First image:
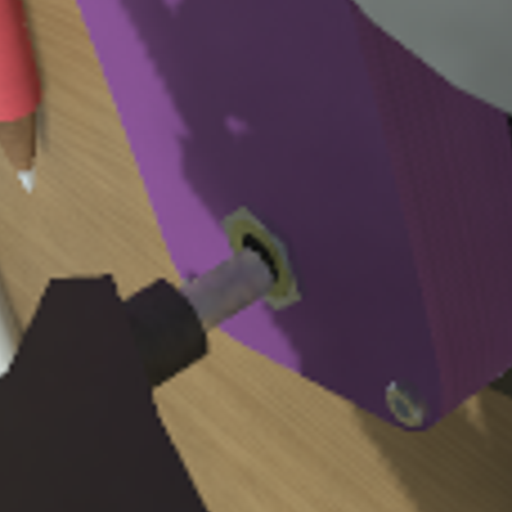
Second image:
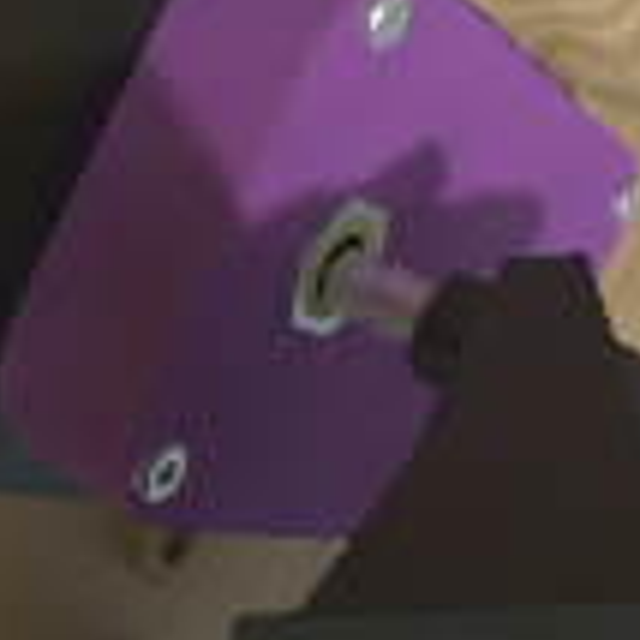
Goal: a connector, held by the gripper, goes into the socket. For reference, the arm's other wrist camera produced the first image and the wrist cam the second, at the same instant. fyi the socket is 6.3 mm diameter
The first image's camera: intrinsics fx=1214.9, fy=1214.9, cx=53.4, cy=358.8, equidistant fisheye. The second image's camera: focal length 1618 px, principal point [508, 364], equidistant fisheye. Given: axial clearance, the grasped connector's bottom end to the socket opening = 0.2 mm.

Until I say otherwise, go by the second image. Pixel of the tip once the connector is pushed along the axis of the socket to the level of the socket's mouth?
[334, 273]
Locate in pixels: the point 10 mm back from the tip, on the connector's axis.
[433, 321]
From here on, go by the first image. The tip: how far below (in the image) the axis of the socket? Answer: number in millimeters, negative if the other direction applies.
1
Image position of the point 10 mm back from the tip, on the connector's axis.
[189, 313]
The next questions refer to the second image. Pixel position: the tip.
[336, 274]
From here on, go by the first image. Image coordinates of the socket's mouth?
[260, 259]
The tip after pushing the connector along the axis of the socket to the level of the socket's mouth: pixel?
[264, 265]
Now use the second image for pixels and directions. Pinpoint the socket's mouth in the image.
[340, 268]
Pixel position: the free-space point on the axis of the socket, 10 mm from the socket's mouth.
[436, 318]
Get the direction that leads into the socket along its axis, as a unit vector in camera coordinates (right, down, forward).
[-0.82, -0.44, 0.37]
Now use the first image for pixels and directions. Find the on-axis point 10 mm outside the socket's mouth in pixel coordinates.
[187, 304]
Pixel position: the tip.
[263, 266]
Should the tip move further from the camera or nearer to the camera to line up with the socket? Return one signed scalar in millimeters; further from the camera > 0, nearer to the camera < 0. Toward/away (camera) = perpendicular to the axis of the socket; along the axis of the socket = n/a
0
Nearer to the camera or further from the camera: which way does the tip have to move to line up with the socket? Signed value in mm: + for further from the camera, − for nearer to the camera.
0
